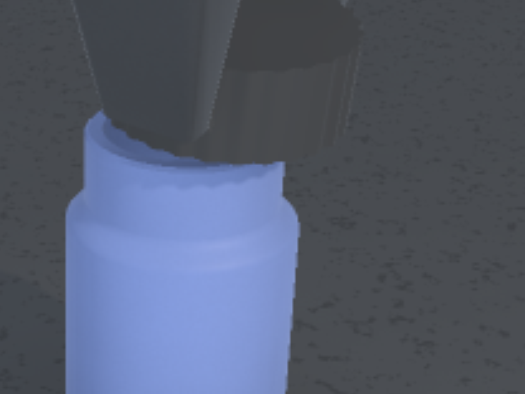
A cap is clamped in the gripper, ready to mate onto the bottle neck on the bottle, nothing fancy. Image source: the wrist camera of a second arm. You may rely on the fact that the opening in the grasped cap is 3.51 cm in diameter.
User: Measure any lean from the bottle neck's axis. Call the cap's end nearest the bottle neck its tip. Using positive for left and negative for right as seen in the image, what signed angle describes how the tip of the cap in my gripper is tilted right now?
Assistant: 4°
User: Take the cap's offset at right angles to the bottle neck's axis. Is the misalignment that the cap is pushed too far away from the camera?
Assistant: No
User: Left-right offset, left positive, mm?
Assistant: -5.9 mm
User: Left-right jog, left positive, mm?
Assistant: 5.9 mm
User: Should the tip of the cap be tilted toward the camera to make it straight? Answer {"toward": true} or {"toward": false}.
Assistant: {"toward": true}
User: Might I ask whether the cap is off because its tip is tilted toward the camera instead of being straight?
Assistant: No
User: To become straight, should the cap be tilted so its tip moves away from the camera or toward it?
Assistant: It should be tilted so its tip moves toward the camera.
